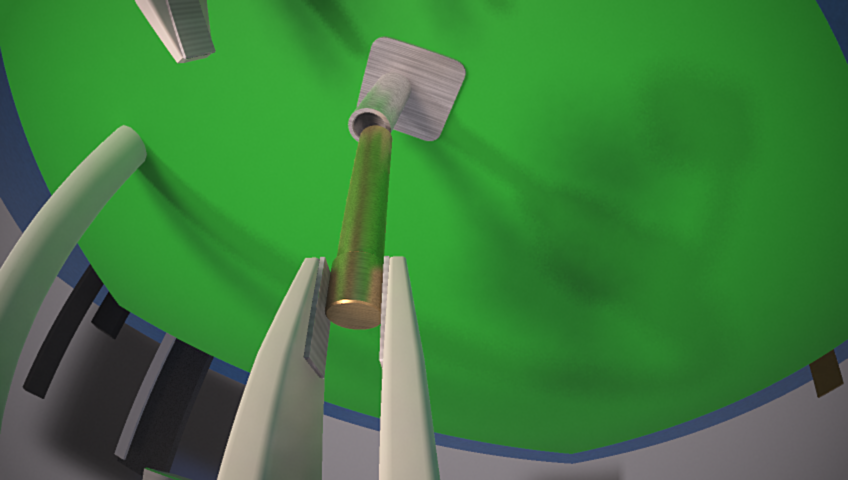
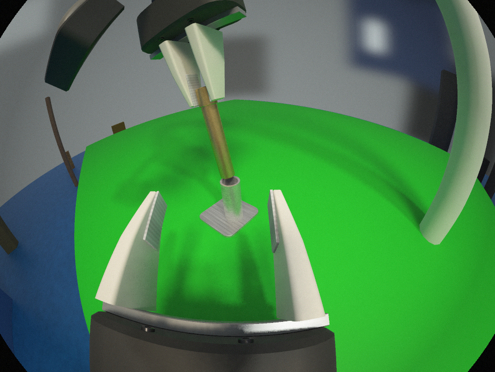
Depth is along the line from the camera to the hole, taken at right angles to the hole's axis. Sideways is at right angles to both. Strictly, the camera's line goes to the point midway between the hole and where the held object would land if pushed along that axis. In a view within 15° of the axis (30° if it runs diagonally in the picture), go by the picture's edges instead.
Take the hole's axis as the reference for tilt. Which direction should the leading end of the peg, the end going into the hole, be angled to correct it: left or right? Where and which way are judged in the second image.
left
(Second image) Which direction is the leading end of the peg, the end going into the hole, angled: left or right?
right
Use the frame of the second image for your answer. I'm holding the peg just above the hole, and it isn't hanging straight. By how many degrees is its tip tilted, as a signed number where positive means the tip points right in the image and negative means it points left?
9°
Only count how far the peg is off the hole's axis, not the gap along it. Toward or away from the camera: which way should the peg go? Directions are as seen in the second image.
Toward the camera
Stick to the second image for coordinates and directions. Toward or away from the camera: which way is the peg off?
Away from the camera
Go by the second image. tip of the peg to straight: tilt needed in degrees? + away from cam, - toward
+7°
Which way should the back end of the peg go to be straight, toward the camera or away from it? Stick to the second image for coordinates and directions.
Toward the camera, by 7°.
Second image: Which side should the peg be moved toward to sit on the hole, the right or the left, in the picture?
right
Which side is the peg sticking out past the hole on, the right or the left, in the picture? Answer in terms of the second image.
left
